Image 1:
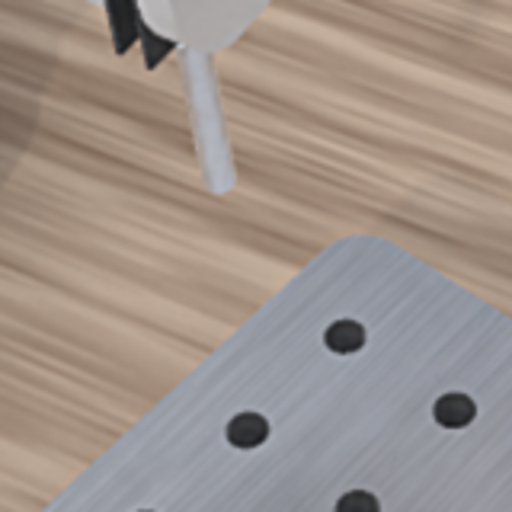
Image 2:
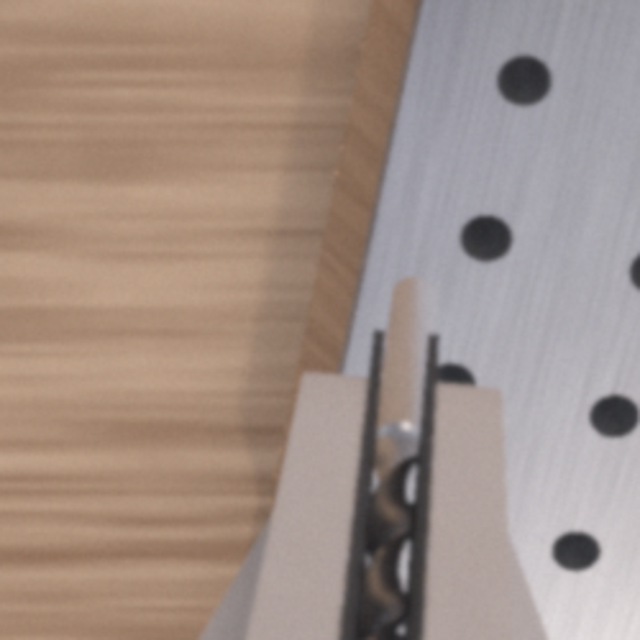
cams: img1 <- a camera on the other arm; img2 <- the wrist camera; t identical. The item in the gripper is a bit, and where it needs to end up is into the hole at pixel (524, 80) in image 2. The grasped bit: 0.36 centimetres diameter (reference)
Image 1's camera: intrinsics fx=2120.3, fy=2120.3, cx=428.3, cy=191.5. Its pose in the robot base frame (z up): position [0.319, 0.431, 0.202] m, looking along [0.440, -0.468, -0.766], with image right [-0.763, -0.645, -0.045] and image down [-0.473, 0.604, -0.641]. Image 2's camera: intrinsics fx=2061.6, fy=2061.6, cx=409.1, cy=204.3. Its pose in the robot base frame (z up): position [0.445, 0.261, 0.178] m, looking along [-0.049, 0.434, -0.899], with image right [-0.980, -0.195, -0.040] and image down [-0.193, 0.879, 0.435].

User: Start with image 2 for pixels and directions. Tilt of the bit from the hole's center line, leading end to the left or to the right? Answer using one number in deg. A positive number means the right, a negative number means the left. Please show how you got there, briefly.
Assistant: Leading end at (414, 294)
30 mm back along its center line: (393, 505)
If it were straight, that would be at (397, 505)
The difference has a component of 3.9 px to the left
At about 14.81 px/mm, that's 3.9 / 14.81 = 0.3 mm
Its tail end leans asin(0.3 / 30) = 1° that way, so its leading end points to the right
Answer: +1
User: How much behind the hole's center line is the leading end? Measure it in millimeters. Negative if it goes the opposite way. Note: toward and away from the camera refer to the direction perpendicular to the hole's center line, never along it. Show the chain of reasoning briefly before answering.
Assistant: Image 2: leading end at (414, 294), hole at (524, 80)
Image 1: leading end at (220, 182), hole at (345, 336)
Let g be the gap along the axis, d the offset away from image 2's camera, and s the offset to the right in image 2
s ≈ -8.9 mm
In image 2 it looks 16.9 mm out along the axis: 0.38 g + 0.92 d + 0.06 s = 16.9
In image 1 it looks 17.8 mm out along the axis: 0.59 g - 0.64 d - 0.49 s = 17.8
Solving: g = 29.9 mm, d = 6.6 mm
Answer: +6.6
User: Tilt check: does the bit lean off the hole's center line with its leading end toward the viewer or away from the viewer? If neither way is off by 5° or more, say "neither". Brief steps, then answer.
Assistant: If it were straight, the bit would be seen about 28° from end-on
It's seen about 28° from end-on
Its tail end leans 28 - 28 = 0°
Answer: neither
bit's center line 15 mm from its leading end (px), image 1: (201, 85)
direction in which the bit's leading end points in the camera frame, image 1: [0.05, 0.64, 0.76]
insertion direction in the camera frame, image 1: [0.04, 0.64, 0.77]
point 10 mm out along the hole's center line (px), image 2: (525, 124)
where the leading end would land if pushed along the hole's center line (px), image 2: (426, 142)
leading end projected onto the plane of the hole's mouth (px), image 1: (251, 347)
